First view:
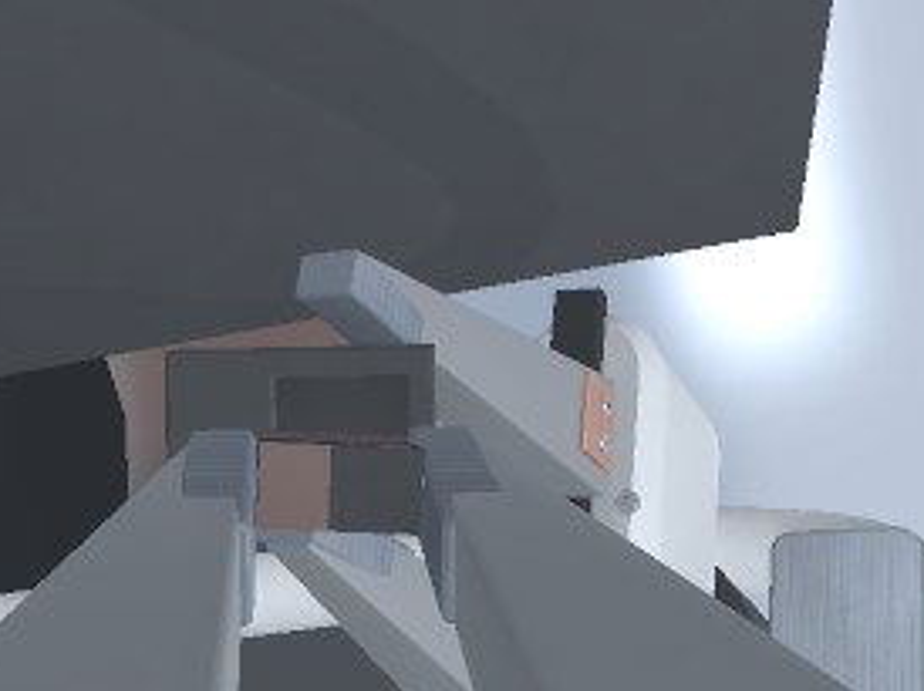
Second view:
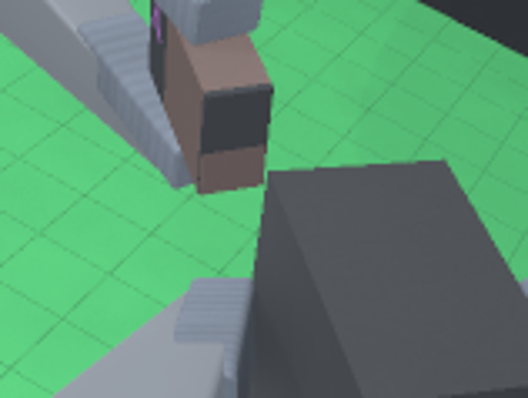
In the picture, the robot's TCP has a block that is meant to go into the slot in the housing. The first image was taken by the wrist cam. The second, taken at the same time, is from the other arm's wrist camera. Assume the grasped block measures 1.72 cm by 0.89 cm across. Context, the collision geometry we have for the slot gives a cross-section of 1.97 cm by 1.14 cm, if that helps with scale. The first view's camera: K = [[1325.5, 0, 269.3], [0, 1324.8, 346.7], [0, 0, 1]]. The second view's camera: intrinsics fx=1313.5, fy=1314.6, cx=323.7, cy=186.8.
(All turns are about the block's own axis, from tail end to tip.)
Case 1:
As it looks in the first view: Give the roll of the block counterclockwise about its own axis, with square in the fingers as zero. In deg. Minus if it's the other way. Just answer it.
-4

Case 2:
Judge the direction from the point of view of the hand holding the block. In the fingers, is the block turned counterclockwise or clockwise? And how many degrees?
Clockwise, 4°
